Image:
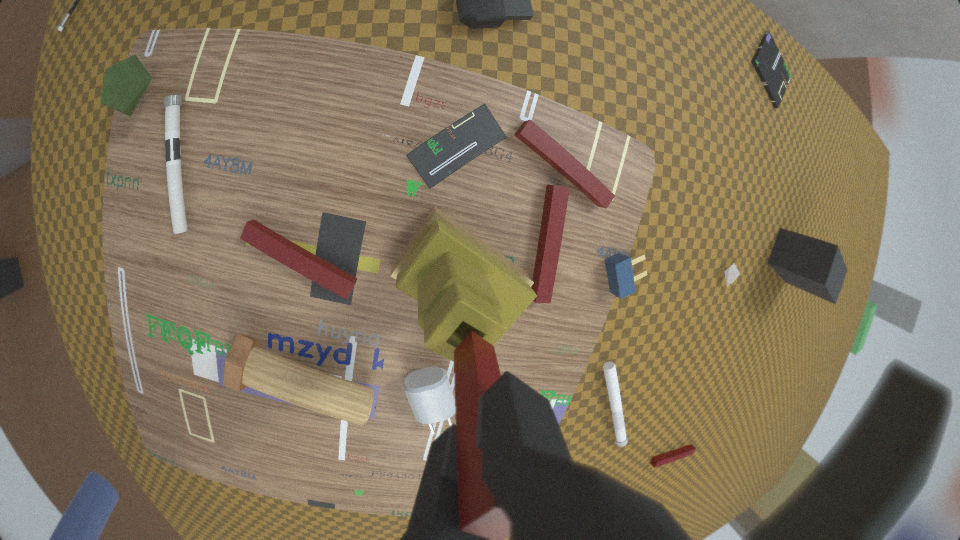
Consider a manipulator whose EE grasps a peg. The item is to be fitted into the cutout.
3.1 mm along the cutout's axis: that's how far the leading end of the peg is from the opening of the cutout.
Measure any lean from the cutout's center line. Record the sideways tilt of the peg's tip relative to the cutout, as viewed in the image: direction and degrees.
Right, 4°
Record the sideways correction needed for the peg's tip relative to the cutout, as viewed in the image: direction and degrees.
Left, 4°
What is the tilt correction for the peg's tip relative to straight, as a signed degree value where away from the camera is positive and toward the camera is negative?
-5°
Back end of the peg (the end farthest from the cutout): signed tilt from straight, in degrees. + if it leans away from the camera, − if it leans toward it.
-5°
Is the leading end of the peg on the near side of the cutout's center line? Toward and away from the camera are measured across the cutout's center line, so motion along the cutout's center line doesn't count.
no
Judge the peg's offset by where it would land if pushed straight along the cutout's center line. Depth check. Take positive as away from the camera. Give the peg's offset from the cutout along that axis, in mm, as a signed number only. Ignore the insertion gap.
+3
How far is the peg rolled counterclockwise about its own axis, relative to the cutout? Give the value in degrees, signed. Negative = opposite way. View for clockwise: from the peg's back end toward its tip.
-2
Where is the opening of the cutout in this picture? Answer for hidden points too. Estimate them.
[465, 338]
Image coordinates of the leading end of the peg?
[473, 348]
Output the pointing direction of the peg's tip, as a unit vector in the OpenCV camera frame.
[-0.08, -0.29, 0.95]
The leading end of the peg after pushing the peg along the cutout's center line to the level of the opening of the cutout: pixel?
[472, 343]
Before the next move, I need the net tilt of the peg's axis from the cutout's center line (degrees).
7
